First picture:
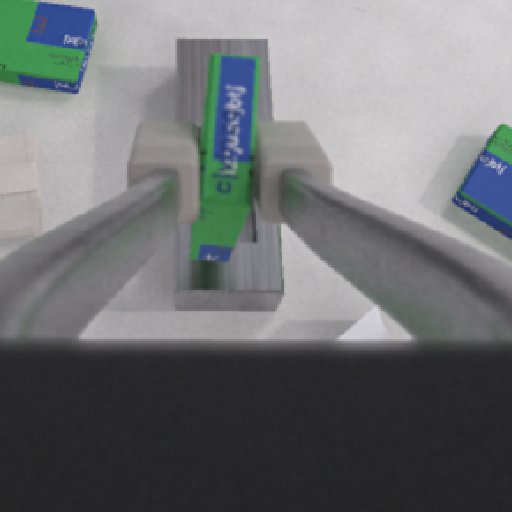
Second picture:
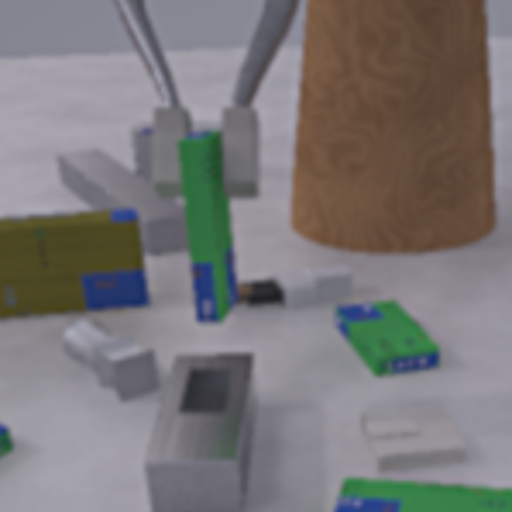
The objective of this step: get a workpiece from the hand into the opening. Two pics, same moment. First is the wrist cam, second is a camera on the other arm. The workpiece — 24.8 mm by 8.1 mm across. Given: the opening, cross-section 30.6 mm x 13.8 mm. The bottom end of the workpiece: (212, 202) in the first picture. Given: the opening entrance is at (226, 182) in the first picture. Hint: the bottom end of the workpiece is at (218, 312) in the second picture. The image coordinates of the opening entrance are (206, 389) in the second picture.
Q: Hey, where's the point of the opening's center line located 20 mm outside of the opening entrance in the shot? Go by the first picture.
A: (230, 148)
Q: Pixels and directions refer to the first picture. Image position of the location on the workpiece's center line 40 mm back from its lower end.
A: (225, 145)
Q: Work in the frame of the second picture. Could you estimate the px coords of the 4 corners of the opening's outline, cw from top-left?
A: (189, 368), (233, 367), (225, 413), (178, 413)
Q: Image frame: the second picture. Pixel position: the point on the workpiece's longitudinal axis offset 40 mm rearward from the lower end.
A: (204, 171)
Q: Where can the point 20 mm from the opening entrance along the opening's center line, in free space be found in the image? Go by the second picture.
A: (200, 327)
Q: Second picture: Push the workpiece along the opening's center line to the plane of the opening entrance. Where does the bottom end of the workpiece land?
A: (224, 371)
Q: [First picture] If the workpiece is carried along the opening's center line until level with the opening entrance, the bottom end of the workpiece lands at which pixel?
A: (209, 232)
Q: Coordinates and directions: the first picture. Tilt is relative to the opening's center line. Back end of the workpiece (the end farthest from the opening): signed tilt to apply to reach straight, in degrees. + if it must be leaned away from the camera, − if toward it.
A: 7°
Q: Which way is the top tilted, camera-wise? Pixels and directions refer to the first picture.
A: Toward the camera.
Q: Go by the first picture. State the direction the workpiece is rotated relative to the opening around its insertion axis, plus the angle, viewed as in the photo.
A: clockwise, 5°
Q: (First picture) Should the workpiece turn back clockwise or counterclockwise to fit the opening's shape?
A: counterclockwise
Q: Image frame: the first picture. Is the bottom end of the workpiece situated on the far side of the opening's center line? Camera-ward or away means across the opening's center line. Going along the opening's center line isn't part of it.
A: No
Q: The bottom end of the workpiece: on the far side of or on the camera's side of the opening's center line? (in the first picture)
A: Camera's side
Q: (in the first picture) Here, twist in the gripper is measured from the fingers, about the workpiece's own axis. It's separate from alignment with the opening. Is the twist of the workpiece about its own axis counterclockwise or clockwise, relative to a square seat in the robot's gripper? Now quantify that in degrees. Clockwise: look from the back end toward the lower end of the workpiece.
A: Clockwise, 5 degrees
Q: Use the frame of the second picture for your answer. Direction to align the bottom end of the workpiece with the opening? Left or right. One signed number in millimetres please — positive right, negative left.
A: -5.9
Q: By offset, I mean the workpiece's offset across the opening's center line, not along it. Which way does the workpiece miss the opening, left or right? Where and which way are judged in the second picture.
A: right
